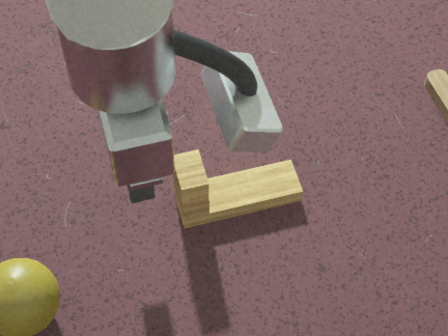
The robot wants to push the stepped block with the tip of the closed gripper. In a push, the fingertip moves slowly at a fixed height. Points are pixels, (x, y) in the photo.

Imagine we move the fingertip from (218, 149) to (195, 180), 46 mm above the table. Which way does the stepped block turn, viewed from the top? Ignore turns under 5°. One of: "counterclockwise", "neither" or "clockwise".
counterclockwise
